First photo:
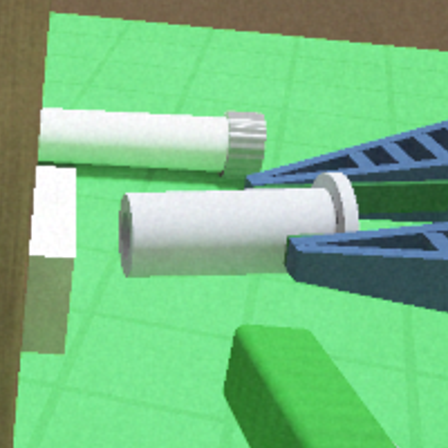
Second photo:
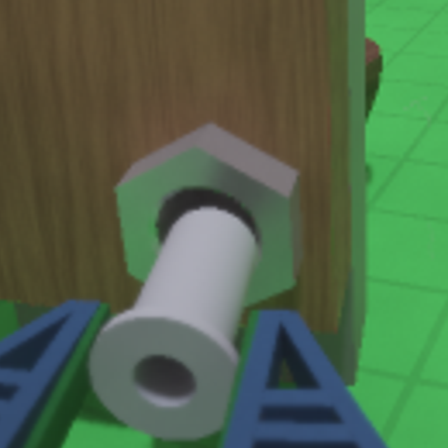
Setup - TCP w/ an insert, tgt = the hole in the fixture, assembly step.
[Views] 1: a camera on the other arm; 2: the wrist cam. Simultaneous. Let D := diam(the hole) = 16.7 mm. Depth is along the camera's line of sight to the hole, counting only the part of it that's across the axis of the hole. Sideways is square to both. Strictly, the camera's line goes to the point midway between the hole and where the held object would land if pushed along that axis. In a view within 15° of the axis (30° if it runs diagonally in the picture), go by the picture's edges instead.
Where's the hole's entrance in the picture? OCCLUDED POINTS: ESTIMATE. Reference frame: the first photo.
[65, 264]
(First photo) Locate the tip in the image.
[125, 235]
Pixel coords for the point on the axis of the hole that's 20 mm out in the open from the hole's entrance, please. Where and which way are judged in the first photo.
[197, 272]
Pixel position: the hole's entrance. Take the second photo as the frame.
[204, 238]
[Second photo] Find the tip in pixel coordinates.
[212, 249]
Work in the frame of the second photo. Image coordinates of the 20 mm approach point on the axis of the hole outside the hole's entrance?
[168, 311]
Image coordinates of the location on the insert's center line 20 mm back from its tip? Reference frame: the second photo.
[184, 324]
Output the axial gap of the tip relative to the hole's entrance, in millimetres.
9.1
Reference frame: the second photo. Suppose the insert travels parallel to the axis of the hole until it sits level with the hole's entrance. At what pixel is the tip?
[226, 218]
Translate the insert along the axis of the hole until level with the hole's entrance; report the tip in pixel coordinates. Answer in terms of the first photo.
[66, 232]
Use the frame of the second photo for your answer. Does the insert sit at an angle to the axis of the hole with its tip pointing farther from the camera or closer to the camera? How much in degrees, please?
5° farther
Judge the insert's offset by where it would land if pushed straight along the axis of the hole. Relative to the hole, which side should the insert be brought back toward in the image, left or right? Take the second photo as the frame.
Left
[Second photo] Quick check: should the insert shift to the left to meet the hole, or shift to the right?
It should shift to the left.
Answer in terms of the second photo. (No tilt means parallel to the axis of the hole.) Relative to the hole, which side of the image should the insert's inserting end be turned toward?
Right
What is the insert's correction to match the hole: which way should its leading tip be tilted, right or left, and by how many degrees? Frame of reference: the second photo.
Right, 2 degrees
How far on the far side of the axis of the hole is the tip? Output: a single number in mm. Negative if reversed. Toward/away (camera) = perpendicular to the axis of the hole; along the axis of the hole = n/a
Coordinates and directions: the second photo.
-5.1
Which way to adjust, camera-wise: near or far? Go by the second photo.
Far.
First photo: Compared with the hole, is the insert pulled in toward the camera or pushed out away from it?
Pushed out
